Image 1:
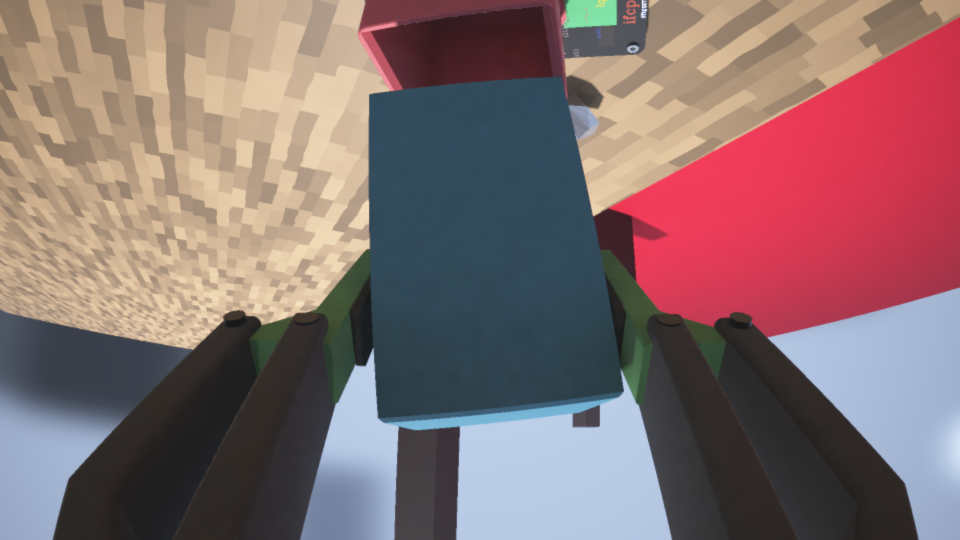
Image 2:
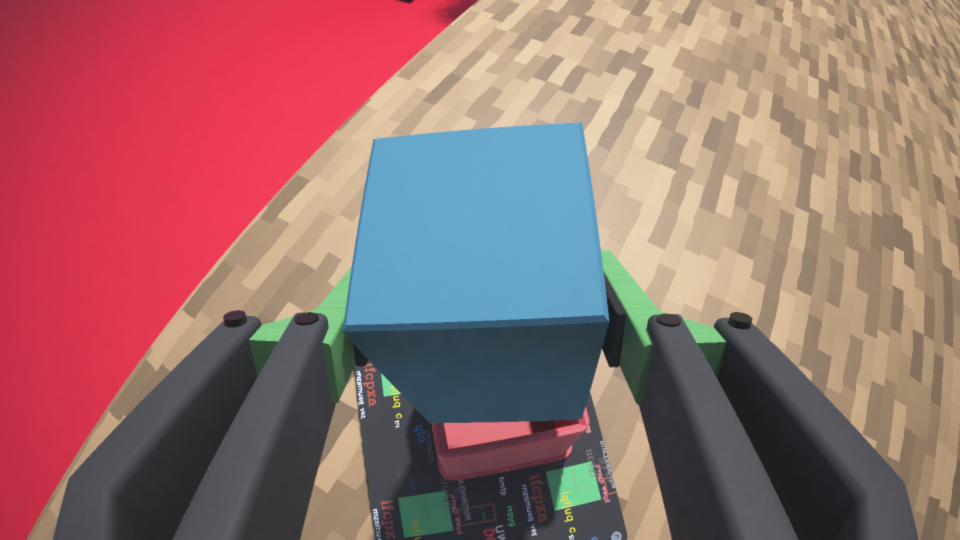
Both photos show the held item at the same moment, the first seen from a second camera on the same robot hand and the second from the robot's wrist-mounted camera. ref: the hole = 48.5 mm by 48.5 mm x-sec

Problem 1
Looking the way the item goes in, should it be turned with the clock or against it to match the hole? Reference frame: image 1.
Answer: Against it
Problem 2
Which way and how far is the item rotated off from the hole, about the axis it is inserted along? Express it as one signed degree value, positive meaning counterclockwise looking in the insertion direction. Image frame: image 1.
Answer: -11.4°
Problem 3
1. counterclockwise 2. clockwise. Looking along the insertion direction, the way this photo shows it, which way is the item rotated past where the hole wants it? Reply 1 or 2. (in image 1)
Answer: 2
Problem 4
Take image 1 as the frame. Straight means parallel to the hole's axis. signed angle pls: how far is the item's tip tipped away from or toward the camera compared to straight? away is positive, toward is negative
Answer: +1.7°
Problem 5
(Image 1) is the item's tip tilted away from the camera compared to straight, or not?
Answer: yes
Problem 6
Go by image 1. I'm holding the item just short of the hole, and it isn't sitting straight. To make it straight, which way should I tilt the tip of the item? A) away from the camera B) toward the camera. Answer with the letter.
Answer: B
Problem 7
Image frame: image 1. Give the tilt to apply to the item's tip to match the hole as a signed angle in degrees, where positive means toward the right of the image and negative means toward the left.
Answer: +7.5°
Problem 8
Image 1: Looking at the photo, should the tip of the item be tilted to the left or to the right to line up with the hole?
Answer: To the right.
